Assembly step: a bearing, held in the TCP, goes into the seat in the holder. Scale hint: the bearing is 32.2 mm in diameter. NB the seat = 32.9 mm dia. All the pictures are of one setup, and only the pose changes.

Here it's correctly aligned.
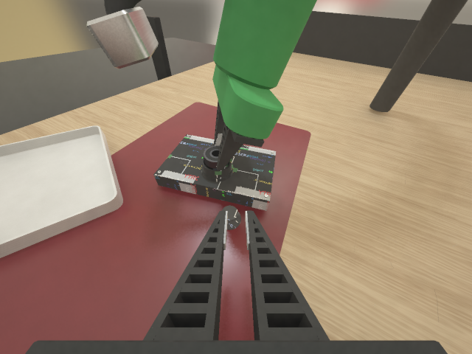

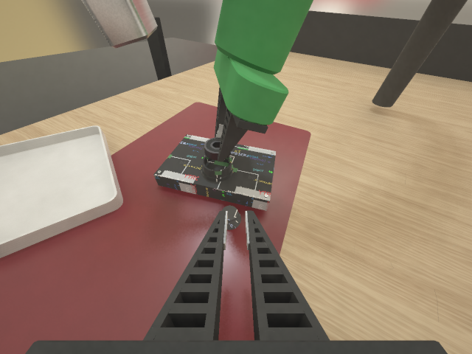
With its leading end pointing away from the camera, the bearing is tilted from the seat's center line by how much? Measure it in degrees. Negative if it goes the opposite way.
-0.4
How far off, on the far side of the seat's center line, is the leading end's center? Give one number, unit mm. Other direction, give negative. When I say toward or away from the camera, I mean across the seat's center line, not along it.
3
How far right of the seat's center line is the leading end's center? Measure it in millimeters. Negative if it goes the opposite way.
2
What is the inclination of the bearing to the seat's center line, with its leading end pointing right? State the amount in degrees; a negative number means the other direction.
0.1
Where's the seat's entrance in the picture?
(217, 160)

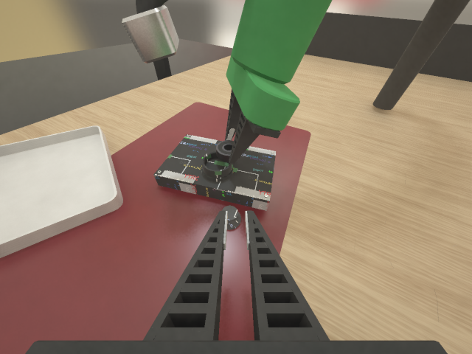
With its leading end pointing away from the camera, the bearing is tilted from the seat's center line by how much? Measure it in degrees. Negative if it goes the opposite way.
0.0
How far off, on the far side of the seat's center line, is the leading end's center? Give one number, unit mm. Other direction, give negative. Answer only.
10
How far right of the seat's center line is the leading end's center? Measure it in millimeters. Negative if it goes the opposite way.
15
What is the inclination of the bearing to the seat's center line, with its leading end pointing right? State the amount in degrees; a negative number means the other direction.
0.0
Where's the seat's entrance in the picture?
(217, 160)

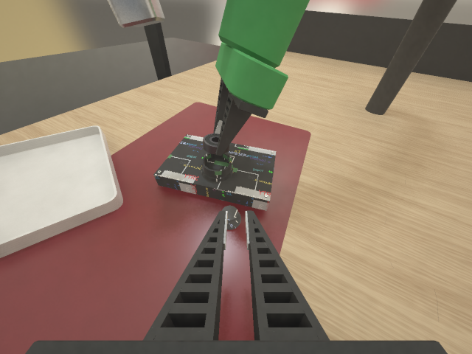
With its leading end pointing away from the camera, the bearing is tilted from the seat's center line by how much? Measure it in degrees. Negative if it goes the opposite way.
-5.3
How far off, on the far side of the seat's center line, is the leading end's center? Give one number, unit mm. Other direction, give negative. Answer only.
8
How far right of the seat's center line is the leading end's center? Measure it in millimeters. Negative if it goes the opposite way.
0
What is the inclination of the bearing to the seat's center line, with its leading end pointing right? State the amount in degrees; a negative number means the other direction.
-5.5
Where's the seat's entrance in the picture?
(217, 160)

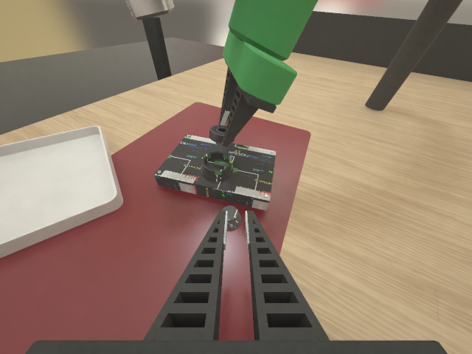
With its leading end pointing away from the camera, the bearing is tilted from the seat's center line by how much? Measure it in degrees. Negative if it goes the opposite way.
-9.1
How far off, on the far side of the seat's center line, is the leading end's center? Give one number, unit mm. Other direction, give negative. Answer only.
20
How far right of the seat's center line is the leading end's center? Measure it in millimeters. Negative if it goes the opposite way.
7
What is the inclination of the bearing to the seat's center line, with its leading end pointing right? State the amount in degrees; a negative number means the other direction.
-7.3
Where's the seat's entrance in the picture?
(217, 160)

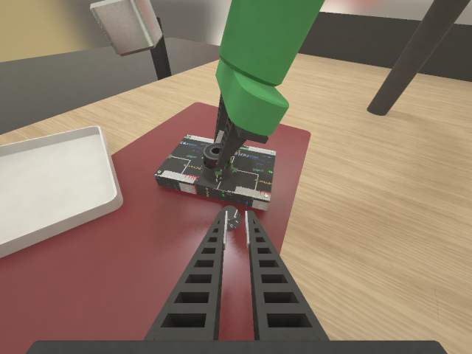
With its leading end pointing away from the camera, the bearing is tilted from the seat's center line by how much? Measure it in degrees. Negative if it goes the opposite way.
0.1
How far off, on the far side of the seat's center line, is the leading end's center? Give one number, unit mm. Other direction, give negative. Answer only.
0
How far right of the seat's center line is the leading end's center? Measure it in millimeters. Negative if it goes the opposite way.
0
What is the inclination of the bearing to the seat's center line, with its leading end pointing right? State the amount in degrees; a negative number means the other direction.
0.1
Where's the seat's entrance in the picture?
(217, 160)

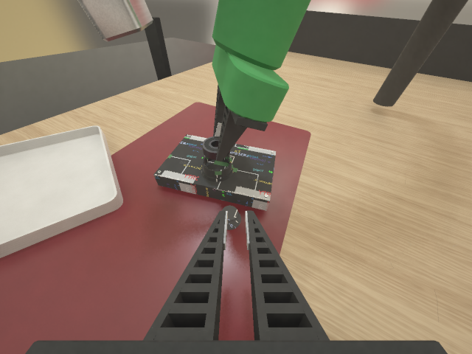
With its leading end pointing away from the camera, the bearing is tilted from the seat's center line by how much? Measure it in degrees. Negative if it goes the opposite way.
0.1
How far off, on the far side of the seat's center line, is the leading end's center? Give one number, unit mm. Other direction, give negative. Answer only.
0
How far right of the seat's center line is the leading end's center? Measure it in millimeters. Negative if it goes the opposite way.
0
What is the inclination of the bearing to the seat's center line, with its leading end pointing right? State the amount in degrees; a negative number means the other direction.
-0.1
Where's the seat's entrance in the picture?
(217, 160)

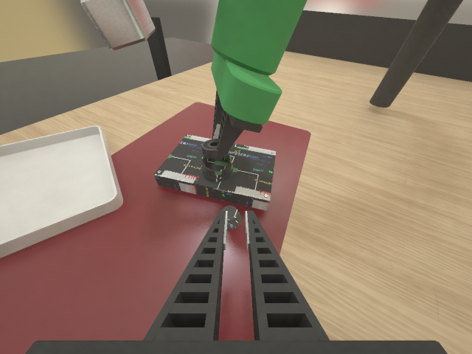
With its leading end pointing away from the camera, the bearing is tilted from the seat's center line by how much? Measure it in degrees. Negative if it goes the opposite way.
-10.9
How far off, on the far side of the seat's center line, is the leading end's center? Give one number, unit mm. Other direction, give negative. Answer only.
6
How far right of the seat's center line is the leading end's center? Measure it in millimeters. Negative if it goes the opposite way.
-1
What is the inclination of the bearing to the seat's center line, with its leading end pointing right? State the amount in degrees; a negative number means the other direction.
3.5
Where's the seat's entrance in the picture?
(217, 160)
